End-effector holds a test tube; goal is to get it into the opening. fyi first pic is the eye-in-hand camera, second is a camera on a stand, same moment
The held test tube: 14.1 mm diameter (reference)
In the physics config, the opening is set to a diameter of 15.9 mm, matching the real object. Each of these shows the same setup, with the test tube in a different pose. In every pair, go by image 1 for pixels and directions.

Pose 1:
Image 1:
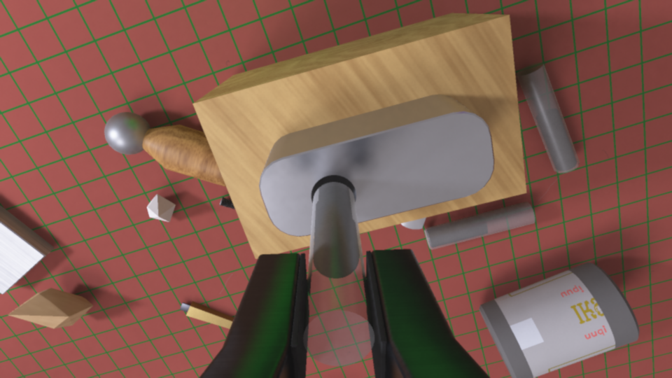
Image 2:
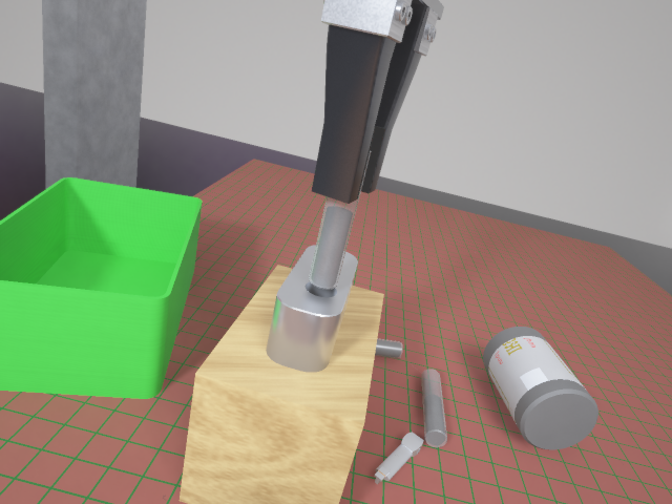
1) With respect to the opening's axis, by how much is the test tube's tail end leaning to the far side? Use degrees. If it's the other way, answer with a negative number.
0

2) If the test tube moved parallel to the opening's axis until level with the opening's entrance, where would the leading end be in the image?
[333, 196]

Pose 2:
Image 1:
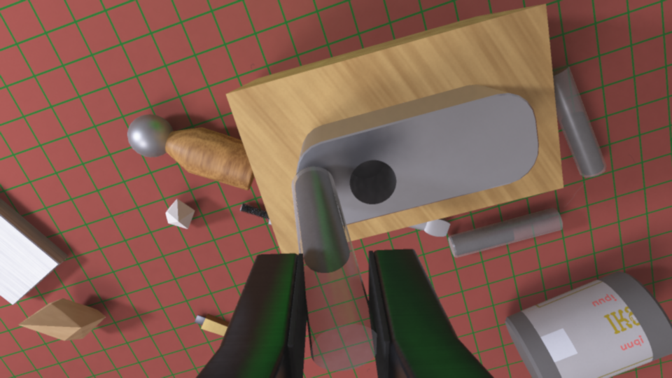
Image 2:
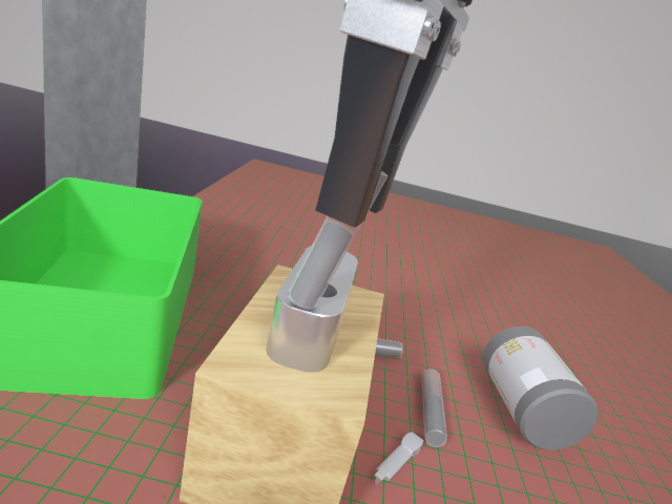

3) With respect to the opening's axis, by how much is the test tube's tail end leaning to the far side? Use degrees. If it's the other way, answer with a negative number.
13

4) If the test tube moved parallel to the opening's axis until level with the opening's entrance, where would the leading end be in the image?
[312, 182]

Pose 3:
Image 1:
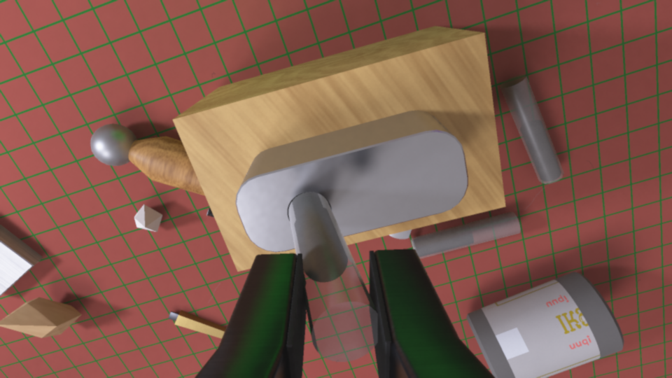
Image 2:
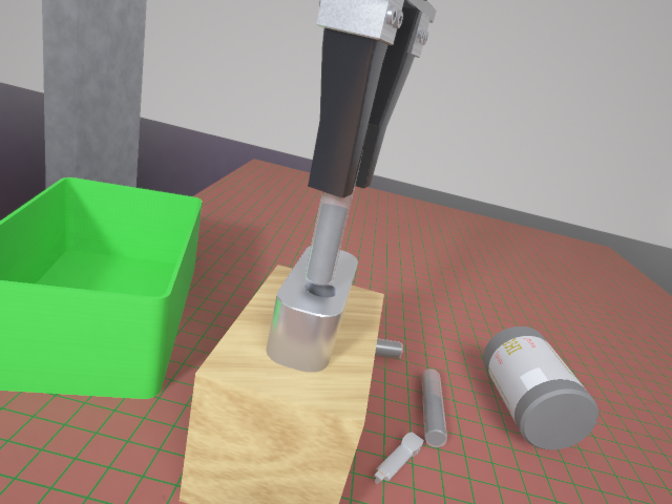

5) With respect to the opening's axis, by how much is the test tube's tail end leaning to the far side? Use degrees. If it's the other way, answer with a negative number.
-5

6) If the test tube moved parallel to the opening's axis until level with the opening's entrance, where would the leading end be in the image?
[309, 206]
